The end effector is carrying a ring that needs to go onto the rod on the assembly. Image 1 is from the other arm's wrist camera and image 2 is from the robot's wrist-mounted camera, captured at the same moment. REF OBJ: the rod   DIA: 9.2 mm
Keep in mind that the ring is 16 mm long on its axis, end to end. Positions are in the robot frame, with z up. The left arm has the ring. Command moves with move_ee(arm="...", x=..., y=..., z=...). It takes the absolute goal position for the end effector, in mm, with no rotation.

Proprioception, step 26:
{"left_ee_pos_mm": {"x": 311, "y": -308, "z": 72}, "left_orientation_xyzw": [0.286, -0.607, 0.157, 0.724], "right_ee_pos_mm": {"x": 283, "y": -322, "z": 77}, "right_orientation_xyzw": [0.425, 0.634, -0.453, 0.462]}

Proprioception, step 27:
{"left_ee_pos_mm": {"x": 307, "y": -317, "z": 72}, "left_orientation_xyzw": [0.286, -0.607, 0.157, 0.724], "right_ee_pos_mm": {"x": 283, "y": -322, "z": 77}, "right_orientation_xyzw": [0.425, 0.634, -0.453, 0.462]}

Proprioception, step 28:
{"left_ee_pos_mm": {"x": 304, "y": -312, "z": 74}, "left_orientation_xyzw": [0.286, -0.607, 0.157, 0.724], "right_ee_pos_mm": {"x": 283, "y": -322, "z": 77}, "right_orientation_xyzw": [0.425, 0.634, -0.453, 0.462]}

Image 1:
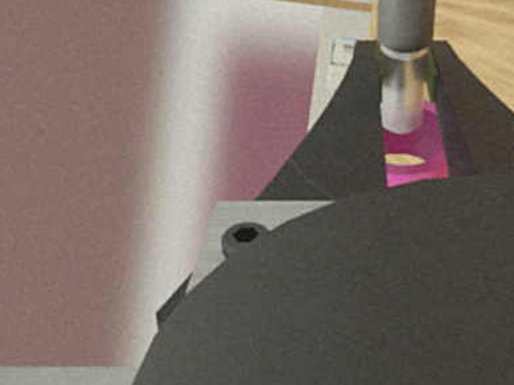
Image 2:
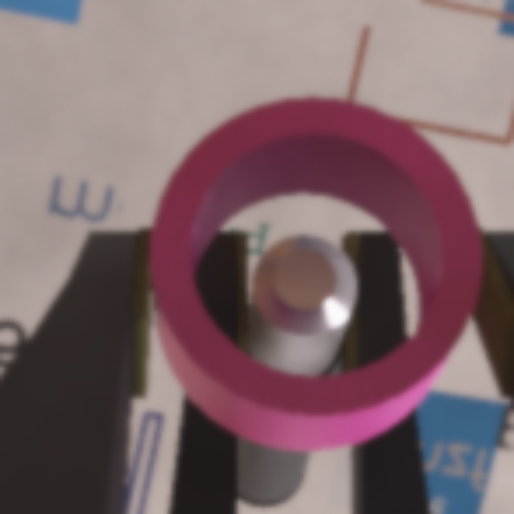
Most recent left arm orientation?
[0.286, -0.607, 0.157, 0.724]

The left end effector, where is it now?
{"x": 304, "y": -312, "z": 74}
